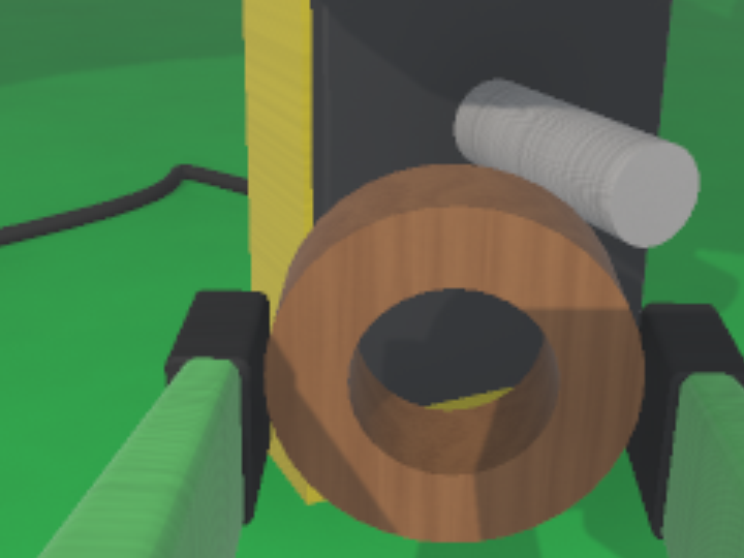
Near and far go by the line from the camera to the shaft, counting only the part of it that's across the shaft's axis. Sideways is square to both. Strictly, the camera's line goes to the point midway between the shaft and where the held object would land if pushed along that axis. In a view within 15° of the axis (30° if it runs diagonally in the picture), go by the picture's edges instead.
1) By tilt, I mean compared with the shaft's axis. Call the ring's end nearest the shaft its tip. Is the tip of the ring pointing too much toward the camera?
No

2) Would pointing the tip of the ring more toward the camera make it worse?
No

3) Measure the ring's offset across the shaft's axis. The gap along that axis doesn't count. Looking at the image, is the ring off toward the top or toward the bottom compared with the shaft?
It's off toward the bottom of the image.

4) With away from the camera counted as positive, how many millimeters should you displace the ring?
26.9 mm

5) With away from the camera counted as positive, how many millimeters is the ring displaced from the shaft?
-26.9 mm

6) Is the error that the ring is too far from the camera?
No

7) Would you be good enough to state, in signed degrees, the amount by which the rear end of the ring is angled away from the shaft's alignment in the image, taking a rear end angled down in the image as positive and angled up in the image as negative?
+16°

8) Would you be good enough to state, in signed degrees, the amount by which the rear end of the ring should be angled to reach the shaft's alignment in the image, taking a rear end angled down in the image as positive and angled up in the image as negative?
-16°
